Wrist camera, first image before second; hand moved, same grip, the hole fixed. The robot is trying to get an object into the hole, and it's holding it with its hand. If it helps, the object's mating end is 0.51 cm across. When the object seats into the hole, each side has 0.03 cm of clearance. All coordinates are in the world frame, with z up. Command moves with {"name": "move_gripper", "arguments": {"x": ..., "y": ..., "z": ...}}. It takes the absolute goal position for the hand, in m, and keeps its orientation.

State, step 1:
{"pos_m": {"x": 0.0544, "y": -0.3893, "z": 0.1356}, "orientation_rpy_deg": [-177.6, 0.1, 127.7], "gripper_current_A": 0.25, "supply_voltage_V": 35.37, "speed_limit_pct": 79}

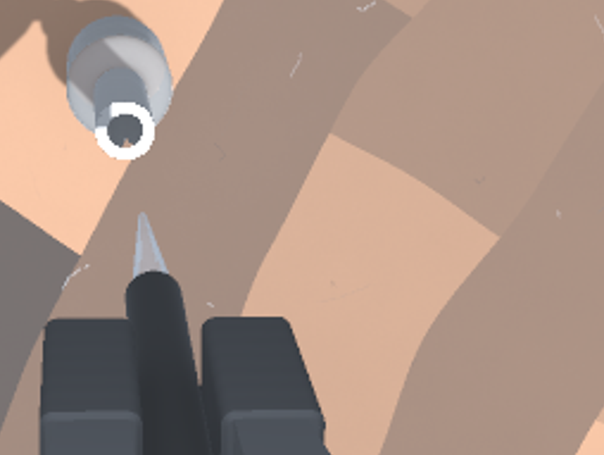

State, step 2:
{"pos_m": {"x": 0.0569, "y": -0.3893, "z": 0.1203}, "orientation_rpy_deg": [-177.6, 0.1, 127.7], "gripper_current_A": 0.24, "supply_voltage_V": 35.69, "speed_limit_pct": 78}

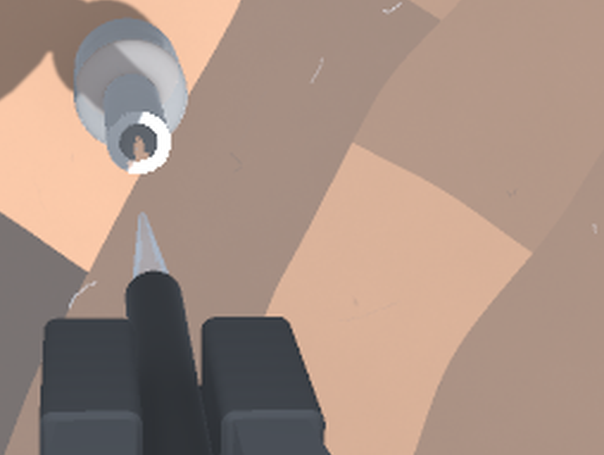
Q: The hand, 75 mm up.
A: {"name": "move_gripper", "arguments": {"x": 0.0569, "y": -0.3893, "z": 0.1953}}
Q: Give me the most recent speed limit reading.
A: 78%
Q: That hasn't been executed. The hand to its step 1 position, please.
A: {"name": "move_gripper", "arguments": {"x": 0.0544, "y": -0.3893, "z": 0.1356}}
